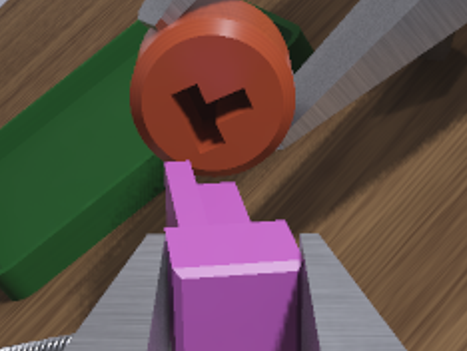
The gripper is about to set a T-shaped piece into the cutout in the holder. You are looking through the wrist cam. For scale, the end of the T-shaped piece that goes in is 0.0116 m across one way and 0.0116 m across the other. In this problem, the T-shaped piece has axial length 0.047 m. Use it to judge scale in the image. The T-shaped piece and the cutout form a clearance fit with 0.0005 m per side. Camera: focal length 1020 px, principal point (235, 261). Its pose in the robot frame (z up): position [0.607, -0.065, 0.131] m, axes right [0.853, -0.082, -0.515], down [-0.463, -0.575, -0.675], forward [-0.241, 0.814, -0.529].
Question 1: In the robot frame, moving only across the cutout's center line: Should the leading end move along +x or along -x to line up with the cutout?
+x
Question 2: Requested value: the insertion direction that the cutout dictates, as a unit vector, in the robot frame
[0.00, 0.99, -0.15]
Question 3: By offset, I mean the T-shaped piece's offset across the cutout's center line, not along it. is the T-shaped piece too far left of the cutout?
yes
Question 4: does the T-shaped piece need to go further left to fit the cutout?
no
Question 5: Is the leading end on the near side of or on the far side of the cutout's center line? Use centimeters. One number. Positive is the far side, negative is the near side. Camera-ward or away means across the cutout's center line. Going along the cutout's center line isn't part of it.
+0.62
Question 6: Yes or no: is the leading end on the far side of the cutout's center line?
yes
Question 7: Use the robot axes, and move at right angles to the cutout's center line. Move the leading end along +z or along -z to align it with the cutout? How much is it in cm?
+z, 0.38 cm
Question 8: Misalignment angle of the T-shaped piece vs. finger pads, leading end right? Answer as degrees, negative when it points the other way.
-8
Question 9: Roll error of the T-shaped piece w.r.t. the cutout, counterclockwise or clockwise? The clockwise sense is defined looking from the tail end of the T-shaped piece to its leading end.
clockwise
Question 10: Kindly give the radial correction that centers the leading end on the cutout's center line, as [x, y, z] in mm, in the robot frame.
[5.4, 0.6, 3.8]
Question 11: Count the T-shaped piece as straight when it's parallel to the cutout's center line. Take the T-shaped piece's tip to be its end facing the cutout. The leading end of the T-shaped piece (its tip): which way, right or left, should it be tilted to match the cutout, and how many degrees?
Right, 7°
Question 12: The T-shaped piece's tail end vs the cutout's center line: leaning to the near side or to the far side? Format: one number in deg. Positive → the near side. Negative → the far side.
+4
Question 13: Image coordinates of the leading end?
(200, 192)
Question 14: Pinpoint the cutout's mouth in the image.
(217, 111)
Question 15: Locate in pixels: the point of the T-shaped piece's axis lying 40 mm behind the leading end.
(232, 299)
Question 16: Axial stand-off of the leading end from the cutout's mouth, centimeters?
2.27 cm
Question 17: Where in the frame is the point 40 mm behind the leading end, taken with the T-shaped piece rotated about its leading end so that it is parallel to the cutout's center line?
(192, 316)
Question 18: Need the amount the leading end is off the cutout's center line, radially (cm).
0.67 cm
